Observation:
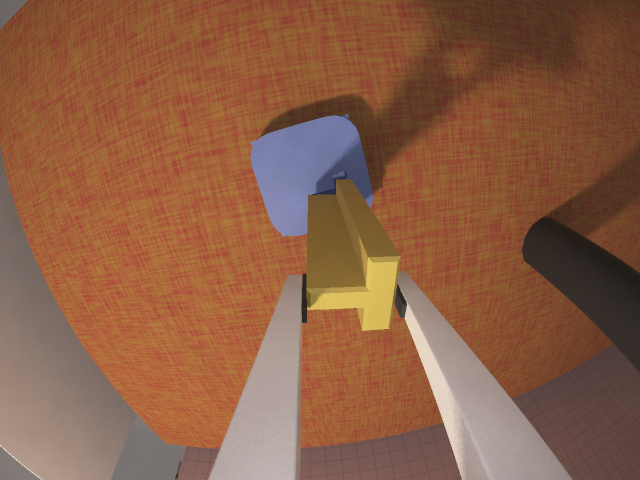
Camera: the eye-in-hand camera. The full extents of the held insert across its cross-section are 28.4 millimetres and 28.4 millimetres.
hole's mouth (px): [331, 195]
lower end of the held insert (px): [329, 199]
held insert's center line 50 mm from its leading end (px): [335, 226]
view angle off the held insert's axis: 16°
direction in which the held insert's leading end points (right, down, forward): [-0.03, -0.42, 0.91]
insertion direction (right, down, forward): [-0.04, -0.41, 0.91]
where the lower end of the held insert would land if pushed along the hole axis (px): [328, 196]

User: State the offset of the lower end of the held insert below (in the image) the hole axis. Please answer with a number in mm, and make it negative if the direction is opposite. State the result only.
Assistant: +0.6

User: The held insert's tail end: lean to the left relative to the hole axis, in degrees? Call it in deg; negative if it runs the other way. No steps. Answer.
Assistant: 0

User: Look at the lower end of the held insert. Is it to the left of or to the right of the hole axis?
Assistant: left

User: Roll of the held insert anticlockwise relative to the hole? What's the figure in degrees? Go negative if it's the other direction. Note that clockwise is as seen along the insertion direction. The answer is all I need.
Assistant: -14

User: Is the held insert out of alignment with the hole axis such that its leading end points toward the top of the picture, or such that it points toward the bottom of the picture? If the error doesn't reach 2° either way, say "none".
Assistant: none
